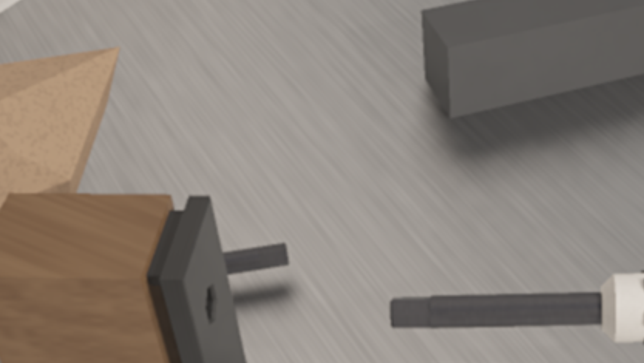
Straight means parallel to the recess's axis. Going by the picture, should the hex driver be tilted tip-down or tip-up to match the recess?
tip-up
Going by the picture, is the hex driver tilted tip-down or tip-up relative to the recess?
tip-down
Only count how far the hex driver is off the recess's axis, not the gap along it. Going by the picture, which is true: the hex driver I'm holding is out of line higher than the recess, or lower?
lower
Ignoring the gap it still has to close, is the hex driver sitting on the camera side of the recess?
No
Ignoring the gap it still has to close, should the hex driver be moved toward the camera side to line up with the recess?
Yes
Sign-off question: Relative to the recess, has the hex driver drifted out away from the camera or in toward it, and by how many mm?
Out away from the camera, 2.8 mm
